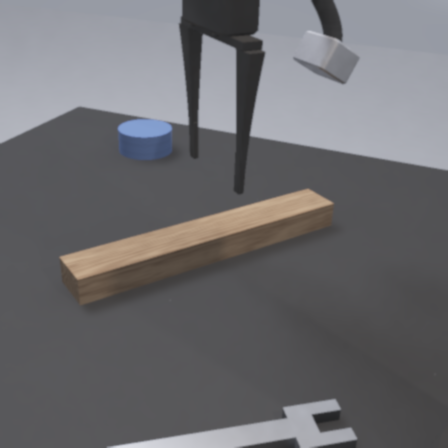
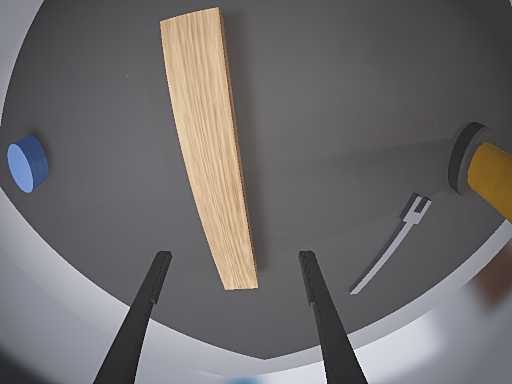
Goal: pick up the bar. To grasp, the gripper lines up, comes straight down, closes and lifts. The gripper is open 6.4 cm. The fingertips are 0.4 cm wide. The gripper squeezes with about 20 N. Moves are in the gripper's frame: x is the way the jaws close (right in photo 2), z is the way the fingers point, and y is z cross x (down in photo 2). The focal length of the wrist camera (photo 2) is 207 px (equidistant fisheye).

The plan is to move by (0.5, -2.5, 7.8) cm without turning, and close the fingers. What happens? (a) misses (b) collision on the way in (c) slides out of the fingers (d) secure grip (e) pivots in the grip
b

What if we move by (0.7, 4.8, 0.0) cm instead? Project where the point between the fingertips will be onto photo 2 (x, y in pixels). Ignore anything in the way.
(250, 303)

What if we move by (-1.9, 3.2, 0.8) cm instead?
(207, 279)

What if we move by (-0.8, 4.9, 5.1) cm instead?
(231, 249)
